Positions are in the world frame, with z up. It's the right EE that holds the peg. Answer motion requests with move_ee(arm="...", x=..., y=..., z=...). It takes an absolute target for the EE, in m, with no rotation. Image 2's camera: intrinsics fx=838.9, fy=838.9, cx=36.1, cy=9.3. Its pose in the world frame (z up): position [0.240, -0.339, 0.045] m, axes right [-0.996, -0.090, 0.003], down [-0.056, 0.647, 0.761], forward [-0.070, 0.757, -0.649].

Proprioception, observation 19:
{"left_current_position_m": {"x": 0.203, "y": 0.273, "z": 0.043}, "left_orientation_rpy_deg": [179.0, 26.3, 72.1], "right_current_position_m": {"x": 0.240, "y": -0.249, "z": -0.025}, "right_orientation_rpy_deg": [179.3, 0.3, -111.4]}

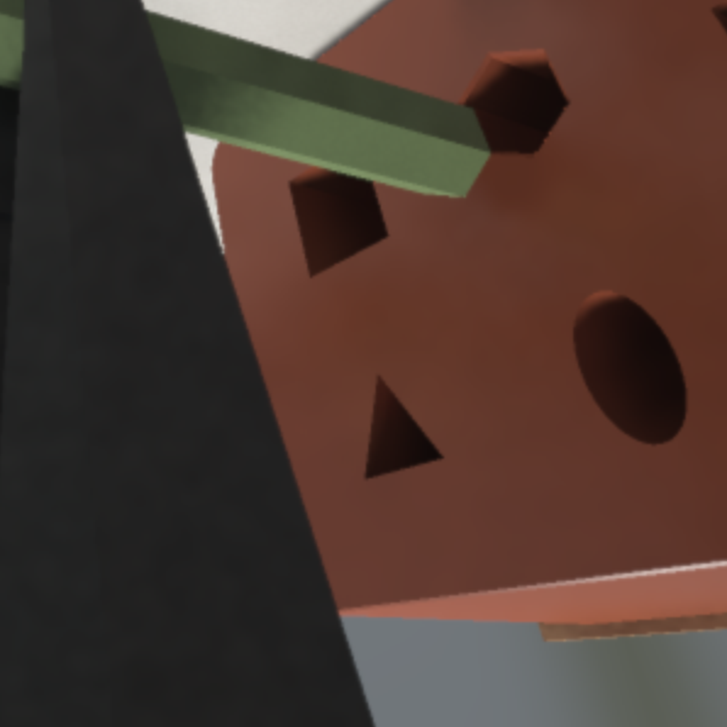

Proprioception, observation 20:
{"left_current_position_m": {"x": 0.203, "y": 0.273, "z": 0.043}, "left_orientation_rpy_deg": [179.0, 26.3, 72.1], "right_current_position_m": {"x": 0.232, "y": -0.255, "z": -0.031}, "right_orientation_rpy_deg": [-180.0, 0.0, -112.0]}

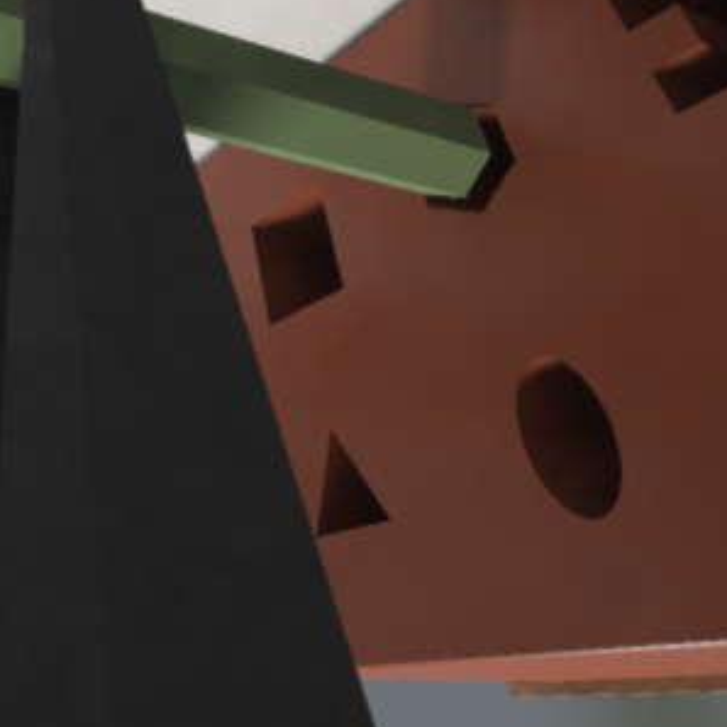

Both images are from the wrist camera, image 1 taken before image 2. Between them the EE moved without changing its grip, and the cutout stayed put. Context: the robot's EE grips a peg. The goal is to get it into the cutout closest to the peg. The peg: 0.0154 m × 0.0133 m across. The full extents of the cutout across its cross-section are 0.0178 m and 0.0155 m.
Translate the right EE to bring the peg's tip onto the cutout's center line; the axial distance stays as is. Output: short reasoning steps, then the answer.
Now at {"x": 0.232, "y": -0.255, "z": -0.031}
Move by {"x": 0.000, "y": 0.000, "z": 0.001}
x: 0.232 + 0.000 = 0.232
y: -0.255 + 0.000 = -0.255
z: -0.031 + 0.001 = -0.030
=> move_ee(arm="right", x=0.232, y=-0.255, z=-0.030)
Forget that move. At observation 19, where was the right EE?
{"x": 0.240, "y": -0.249, "z": -0.025}
